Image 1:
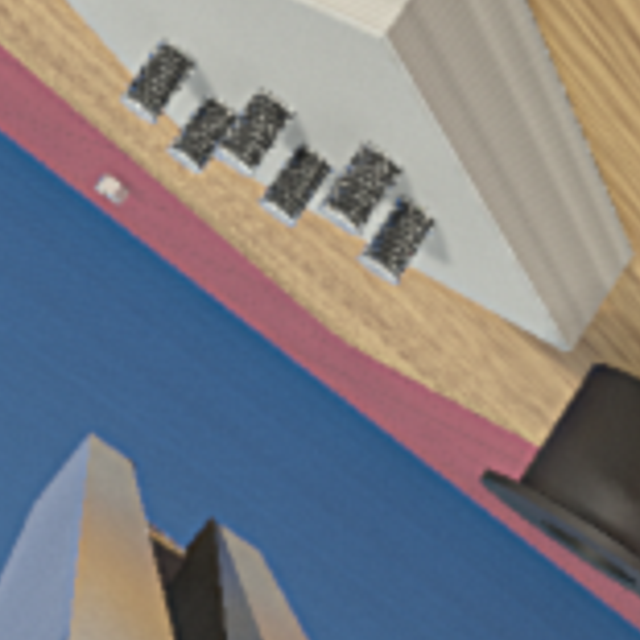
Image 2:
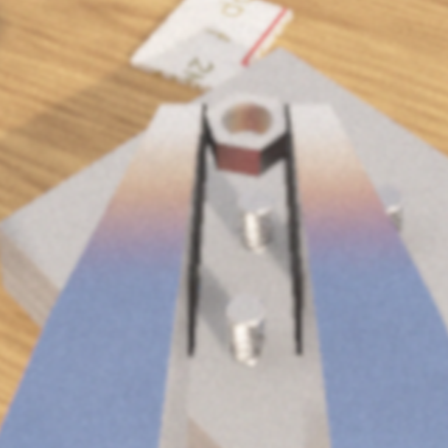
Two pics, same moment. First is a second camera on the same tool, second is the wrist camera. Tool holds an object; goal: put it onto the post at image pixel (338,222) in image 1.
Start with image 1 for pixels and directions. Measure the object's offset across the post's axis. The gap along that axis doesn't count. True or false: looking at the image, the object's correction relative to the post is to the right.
False

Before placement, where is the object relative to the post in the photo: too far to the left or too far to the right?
It's too far to the right.

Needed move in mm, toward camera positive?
-7 mm
